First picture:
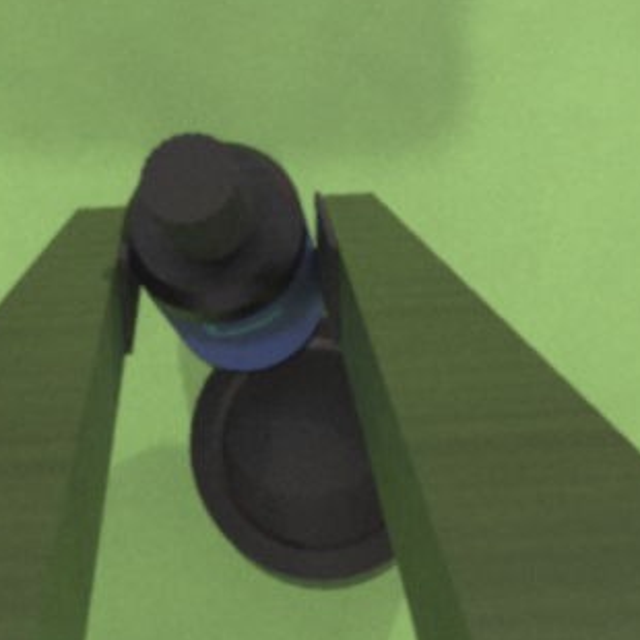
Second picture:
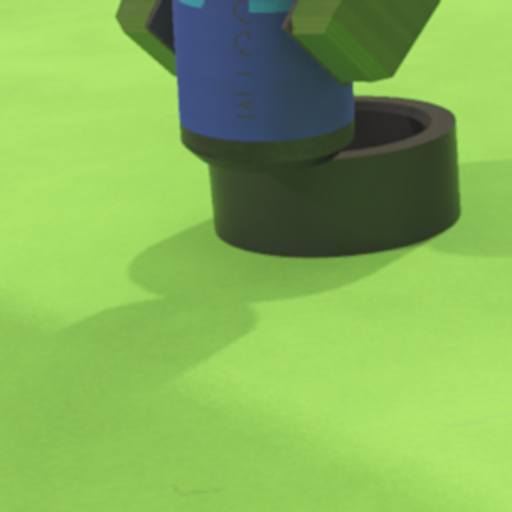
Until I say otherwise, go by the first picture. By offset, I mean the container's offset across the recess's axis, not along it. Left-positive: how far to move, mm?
-4.7 mm
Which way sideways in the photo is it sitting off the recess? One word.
left
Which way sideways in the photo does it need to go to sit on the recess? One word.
right
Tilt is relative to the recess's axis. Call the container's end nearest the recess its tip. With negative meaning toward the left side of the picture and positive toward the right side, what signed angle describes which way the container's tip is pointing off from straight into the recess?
+4°
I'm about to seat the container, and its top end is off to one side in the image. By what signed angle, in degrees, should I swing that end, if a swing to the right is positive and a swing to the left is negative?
4°
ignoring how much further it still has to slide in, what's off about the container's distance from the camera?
it's too far
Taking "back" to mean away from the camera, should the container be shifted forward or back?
forward
